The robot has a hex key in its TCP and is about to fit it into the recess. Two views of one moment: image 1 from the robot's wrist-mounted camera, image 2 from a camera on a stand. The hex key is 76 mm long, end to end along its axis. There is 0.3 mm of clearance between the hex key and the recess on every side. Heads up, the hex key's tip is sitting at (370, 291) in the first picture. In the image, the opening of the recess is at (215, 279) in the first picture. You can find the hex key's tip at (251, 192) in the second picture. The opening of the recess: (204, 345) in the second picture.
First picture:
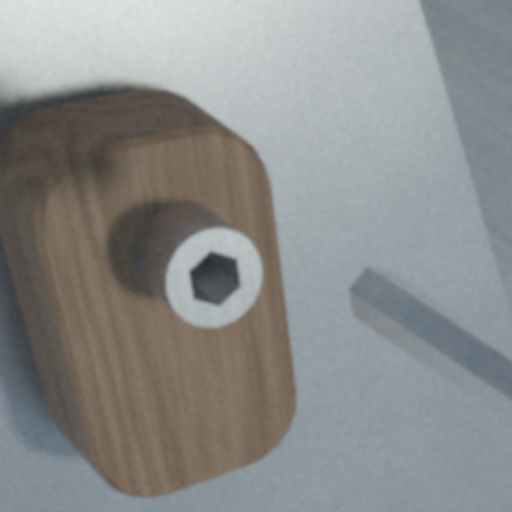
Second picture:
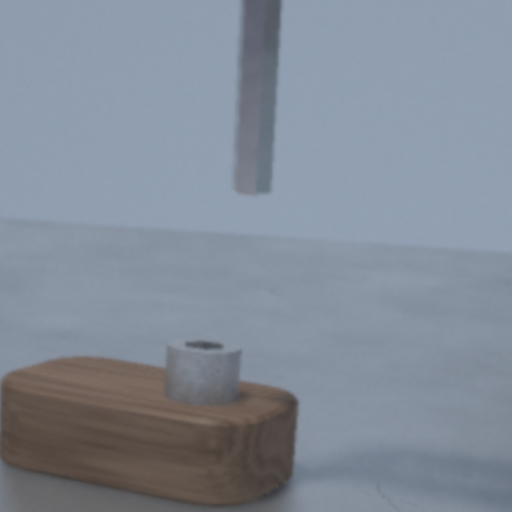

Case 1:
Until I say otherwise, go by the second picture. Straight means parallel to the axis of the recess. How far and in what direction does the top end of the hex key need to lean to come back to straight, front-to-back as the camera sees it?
3° away from the camera
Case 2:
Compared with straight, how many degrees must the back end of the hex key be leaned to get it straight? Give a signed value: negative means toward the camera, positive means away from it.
+3°
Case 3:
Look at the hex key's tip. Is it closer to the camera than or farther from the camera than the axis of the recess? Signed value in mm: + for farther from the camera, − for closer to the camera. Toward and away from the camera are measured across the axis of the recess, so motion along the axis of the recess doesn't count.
-8.7
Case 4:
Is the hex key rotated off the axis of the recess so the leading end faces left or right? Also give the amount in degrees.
right, 1°
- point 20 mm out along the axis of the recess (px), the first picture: (302, 352)
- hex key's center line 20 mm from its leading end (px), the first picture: (488, 370)
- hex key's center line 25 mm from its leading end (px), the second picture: (259, 28)
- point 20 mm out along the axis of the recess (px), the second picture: (212, 224)
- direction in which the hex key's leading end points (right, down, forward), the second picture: [-0.07, 0.97, 0.25]
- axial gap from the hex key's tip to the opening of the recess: 26.6 mm
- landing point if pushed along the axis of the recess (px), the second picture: (239, 358)
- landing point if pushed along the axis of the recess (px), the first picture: (246, 196)
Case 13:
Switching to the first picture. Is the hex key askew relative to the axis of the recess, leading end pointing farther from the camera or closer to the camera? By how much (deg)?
closer, 2°
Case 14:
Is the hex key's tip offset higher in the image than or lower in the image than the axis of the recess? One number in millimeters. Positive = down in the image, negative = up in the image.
-9.9
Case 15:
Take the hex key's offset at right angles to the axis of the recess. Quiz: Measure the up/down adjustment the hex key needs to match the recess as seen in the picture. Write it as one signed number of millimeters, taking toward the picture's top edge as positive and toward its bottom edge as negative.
-9.9 mm
